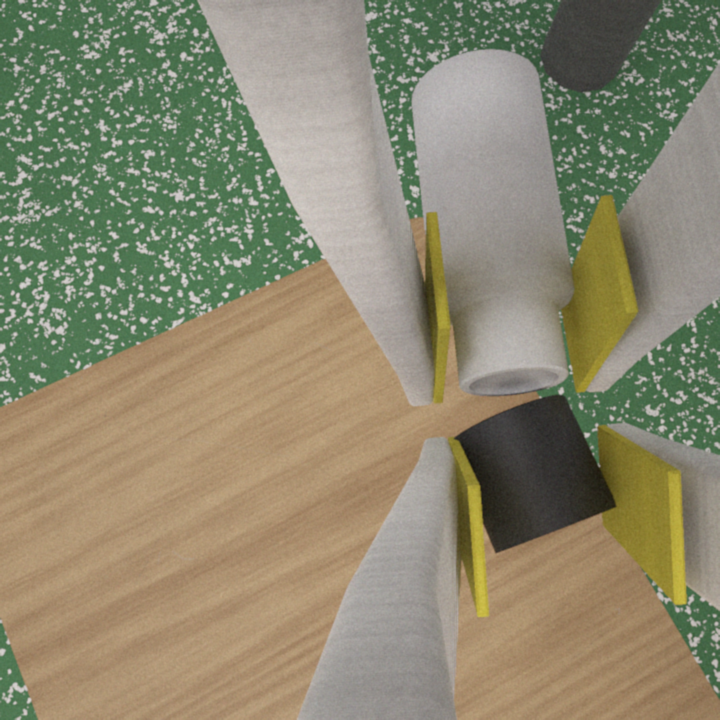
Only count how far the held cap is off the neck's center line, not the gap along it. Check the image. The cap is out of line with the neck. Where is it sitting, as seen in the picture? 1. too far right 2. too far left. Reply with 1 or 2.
2

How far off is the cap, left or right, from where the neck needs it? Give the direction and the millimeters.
2.4 mm left

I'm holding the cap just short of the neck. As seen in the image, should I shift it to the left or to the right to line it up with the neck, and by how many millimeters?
To the right, 2.4 mm

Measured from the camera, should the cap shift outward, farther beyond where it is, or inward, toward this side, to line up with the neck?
Inward

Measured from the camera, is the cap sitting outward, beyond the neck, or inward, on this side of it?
Outward

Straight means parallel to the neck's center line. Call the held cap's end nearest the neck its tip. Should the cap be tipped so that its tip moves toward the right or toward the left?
Its tip should move toward the right.

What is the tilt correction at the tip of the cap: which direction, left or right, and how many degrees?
Right, 16°

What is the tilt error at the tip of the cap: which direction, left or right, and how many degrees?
Left, 16°
